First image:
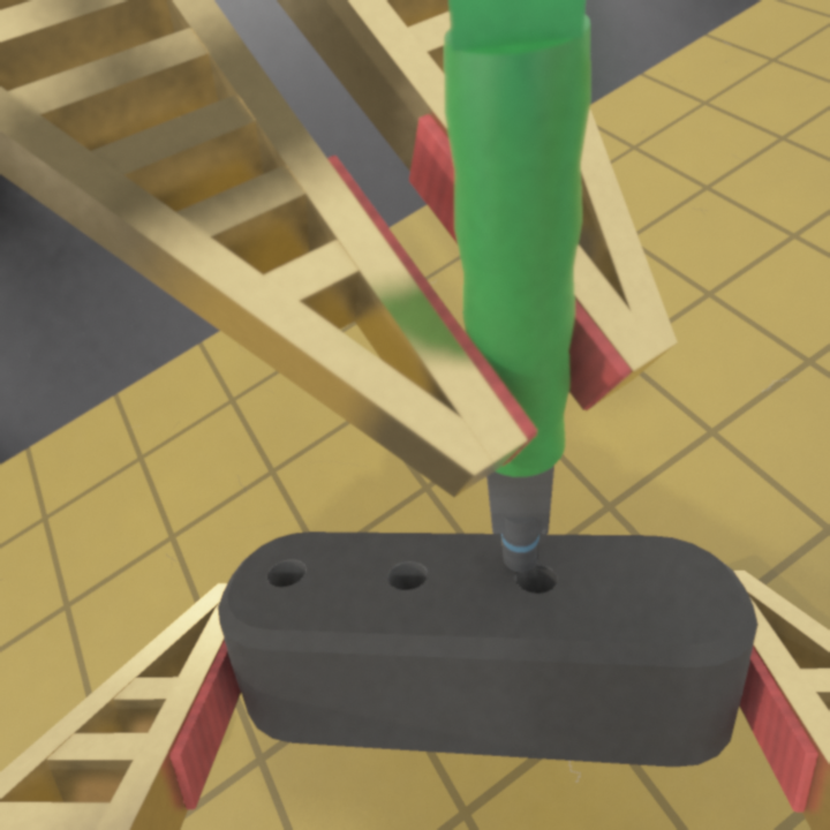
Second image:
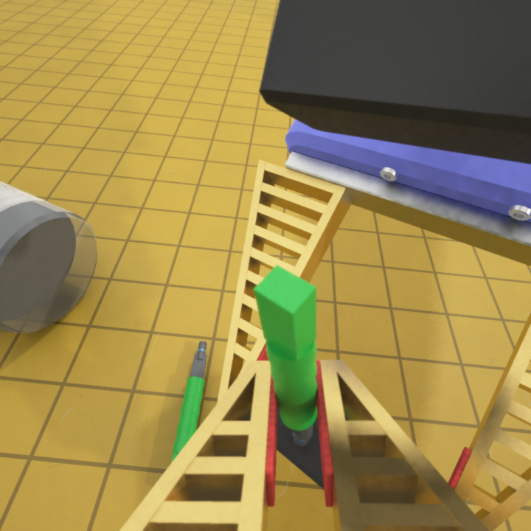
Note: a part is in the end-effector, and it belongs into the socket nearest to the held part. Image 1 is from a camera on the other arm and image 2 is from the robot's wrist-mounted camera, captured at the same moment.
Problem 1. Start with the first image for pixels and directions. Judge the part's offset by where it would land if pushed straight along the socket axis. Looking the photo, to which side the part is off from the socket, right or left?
Left

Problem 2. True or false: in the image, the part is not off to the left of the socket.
False

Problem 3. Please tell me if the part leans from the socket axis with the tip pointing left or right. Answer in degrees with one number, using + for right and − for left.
0

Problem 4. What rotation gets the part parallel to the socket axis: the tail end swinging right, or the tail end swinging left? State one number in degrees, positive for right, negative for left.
0

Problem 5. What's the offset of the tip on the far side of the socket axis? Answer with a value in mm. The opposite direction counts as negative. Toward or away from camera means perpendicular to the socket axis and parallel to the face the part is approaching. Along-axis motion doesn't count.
2.4

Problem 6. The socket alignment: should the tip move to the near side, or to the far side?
Near side

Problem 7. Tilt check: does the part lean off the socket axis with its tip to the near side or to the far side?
Far side
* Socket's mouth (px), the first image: [536, 578]
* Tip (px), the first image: [520, 557]
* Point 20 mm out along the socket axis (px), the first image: [537, 411]
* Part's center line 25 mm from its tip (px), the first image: [518, 397]
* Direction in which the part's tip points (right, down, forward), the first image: [0.13, 0.68, 0.72]
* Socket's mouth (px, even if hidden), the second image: [302, 425]
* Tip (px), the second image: [301, 438]
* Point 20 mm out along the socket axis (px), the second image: [280, 422]
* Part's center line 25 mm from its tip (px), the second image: [297, 402]
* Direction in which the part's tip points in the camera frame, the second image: [0.10, 0.62, 0.78]
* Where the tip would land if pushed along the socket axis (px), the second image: [302, 438]
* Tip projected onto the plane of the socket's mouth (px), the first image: [520, 562]
